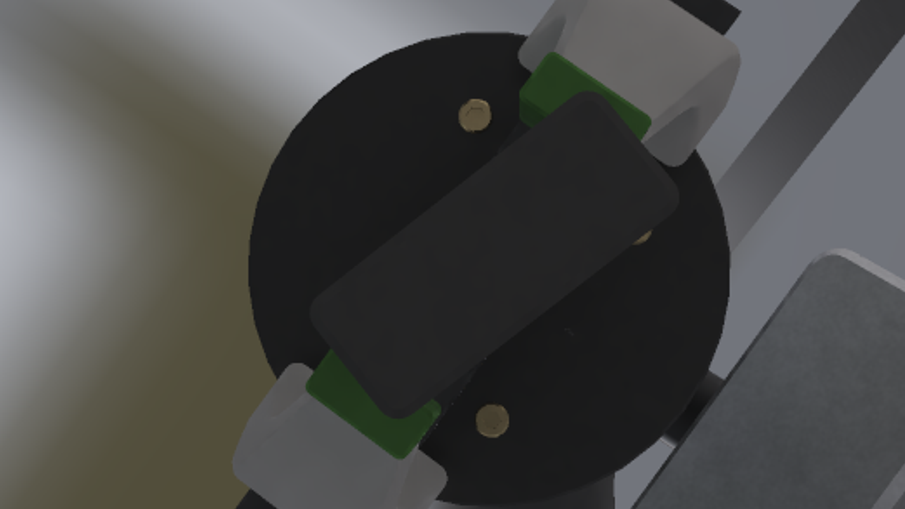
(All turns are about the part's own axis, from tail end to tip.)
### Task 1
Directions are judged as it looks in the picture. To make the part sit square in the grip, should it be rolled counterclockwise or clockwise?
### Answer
counterclockwise

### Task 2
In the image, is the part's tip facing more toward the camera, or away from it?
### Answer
toward

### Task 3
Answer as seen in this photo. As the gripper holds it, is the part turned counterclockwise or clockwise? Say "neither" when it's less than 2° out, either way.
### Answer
clockwise
